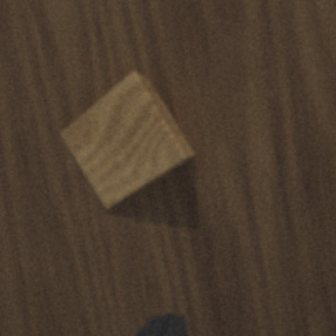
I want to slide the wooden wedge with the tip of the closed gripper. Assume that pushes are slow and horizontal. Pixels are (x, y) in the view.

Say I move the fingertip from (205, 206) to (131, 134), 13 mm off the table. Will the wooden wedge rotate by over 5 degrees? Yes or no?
No
